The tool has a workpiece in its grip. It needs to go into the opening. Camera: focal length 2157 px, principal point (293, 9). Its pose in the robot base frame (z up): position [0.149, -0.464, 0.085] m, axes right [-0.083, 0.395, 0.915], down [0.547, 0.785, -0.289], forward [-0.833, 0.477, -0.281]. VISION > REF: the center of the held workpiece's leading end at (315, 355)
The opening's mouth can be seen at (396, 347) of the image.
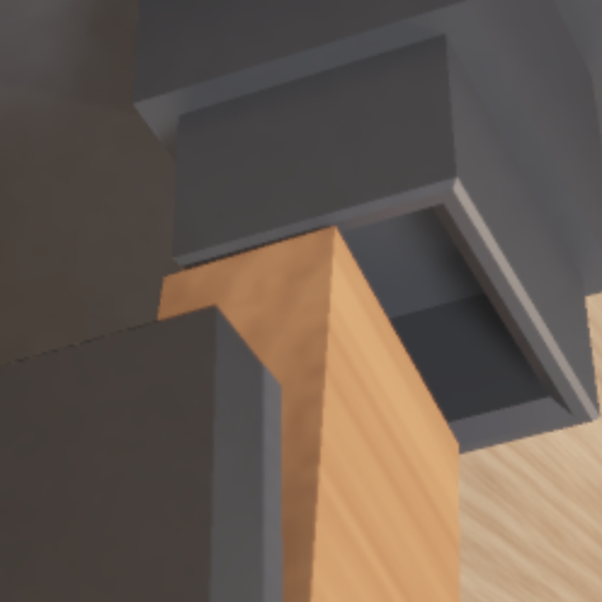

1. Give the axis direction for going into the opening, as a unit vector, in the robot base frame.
[-0.97, -0.22, 0.00]
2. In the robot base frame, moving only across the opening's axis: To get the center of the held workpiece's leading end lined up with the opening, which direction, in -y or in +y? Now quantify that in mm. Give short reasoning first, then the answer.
Move right ≈ 4.6 mm, along [-0.08, 0.36, 0.93]
Move away from the camera ≈ 1.8 mm, along [-0.21, 0.91, -0.37]
y: 4.6 × 0.36 + 1.8 × 0.91 = 3.3 mm
Final answer: 3.3 mm +y
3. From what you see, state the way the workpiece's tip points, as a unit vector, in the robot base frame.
[-1.00, -0.04, -0.01]
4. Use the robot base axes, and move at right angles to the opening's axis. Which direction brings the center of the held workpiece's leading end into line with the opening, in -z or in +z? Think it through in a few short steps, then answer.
Move right ≈ 4.6 mm, along [-0.08, 0.36, 0.93]
Move away from the camera ≈ 1.8 mm, along [-0.21, 0.91, -0.37]
z: 4.6 × 0.93 + 1.8 × -0.37 = 3.6 mm
Final answer: +z
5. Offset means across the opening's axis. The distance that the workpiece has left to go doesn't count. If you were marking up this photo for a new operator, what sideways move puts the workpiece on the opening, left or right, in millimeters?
Right, 4.6 mm
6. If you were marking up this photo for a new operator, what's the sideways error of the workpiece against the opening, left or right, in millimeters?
Left, 4.6 mm
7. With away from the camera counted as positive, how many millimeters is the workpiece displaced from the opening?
-1.8 mm
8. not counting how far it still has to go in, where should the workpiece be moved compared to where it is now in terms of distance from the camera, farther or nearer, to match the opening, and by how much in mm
farther, 1.8 mm
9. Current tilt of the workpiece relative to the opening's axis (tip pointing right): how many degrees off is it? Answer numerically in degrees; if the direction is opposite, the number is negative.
3
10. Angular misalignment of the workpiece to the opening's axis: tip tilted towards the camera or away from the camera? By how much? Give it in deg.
10° away
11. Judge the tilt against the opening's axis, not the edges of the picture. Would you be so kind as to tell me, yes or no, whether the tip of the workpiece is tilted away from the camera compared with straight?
Yes
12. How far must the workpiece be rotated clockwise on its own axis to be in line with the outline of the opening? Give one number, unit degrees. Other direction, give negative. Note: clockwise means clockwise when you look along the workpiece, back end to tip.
1
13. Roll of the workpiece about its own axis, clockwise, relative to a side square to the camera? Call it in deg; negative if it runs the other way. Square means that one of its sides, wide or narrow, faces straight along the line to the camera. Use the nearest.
-27
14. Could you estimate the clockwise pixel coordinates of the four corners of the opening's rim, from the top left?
(229, 277), (431, 220), (551, 412), (365, 458)
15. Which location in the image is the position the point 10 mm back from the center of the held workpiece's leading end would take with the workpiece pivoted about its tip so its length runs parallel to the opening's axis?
(318, 508)
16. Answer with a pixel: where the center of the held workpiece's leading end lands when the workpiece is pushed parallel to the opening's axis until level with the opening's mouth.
(315, 330)
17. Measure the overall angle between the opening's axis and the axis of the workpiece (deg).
10
